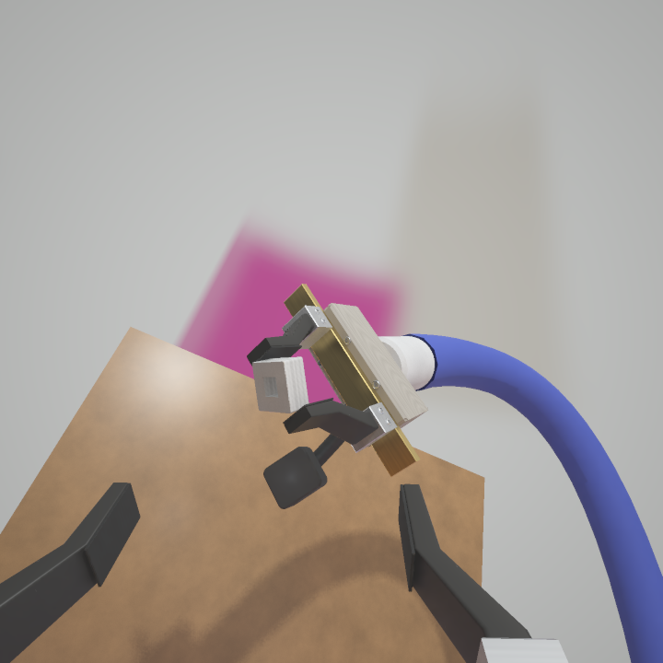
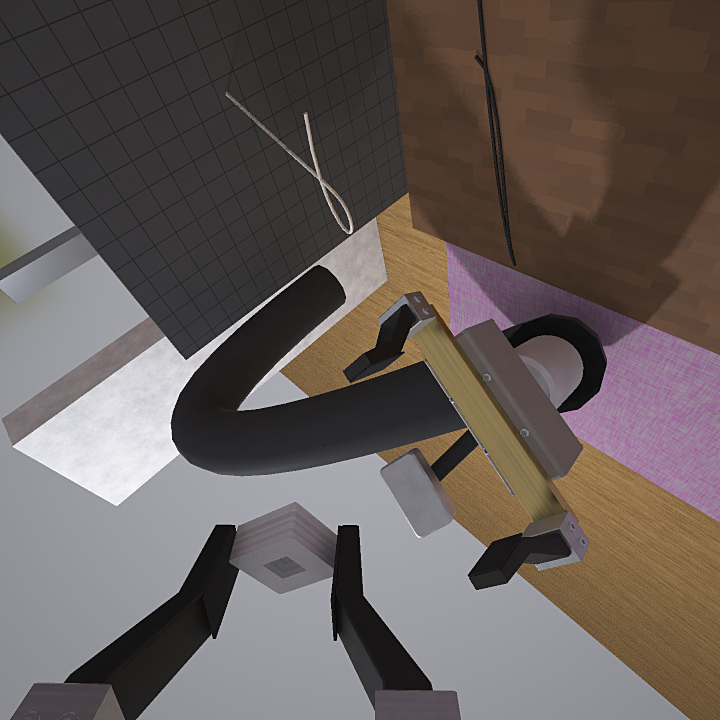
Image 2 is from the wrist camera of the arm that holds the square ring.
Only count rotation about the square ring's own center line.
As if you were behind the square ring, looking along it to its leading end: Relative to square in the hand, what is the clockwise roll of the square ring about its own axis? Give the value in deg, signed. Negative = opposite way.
-32.0
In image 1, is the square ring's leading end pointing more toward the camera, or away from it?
toward
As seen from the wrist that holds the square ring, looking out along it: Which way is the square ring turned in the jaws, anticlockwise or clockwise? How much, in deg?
anticlockwise, 32.0 deg
